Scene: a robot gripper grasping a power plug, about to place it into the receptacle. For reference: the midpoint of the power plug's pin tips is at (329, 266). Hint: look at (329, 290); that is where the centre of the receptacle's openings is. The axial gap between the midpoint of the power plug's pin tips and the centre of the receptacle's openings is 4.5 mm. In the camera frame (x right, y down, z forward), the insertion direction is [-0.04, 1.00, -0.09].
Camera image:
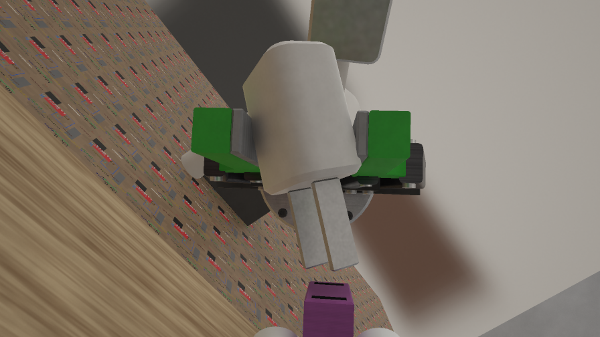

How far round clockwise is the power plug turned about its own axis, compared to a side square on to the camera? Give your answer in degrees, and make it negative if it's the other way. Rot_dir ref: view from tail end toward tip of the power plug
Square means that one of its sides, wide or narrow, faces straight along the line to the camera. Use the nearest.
-29
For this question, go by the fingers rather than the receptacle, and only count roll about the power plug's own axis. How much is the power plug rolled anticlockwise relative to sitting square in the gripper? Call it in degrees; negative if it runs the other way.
31
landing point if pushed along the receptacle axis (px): (329, 287)
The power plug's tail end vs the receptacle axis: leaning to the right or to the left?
left
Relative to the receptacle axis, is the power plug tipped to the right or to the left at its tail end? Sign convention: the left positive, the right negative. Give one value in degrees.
15
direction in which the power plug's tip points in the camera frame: [0.21, 0.97, -0.12]
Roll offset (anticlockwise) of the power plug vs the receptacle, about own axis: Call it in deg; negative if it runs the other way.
31
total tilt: 15 degrees
